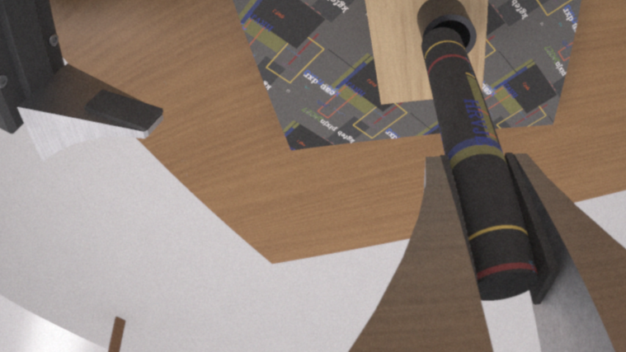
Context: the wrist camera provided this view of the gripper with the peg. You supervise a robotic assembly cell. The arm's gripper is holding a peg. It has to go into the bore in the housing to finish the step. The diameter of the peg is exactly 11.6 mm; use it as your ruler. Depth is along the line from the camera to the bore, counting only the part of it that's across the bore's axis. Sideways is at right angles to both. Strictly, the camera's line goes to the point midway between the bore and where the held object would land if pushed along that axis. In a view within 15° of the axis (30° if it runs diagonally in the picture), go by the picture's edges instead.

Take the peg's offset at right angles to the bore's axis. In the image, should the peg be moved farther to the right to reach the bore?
Yes
